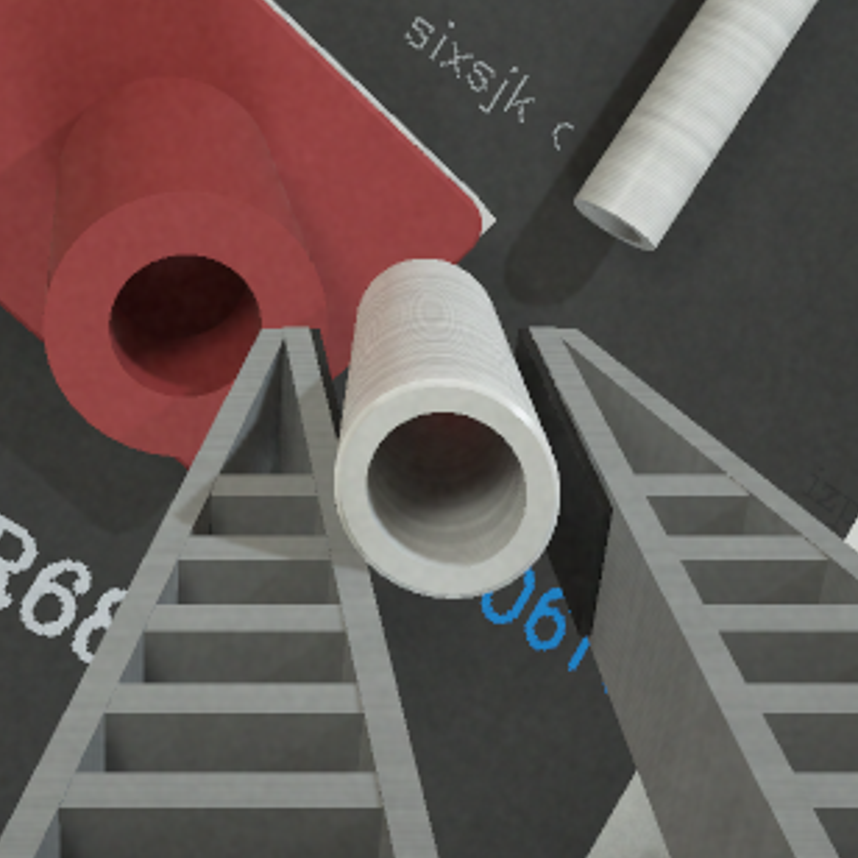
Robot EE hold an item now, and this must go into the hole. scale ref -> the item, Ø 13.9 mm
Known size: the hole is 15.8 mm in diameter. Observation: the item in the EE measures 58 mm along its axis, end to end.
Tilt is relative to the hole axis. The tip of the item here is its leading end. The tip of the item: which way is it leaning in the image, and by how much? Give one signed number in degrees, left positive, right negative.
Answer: -6°
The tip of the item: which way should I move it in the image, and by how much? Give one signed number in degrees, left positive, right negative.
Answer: 6°
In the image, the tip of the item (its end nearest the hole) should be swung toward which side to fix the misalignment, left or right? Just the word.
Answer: left
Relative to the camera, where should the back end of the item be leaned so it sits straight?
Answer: Away from the camera
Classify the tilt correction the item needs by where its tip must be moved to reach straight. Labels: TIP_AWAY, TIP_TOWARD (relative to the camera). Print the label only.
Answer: TIP_TOWARD
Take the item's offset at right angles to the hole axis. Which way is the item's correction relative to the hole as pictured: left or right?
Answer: Left
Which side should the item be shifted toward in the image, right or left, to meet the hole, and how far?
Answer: Left, 23 mm
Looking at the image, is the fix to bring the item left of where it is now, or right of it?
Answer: The fix is to bring it left.
